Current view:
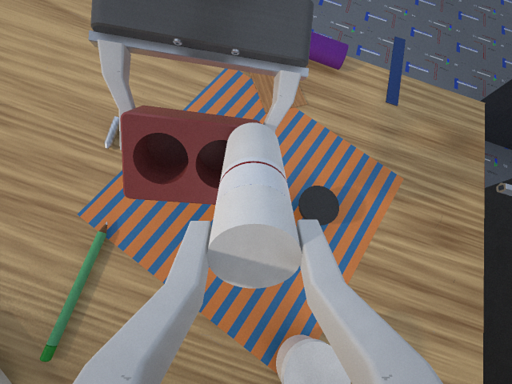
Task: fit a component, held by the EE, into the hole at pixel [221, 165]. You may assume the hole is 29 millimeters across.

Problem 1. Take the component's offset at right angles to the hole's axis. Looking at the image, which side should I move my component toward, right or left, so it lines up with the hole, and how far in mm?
Left, 19.6 mm

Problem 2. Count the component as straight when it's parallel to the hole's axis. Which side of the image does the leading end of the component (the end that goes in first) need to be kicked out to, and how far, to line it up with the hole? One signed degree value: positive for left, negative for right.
10.8°

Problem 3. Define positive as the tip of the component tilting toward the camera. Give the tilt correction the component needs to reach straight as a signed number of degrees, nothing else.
-8.7

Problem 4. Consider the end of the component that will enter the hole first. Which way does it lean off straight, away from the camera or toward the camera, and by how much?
Toward the camera, 8.7°

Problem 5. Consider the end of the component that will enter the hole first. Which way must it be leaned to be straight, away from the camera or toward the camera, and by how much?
Away from the camera, 8.7°

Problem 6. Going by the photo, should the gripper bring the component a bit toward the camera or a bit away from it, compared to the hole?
A bit away from the camera, 5.6 mm.

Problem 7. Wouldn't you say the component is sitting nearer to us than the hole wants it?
Yes
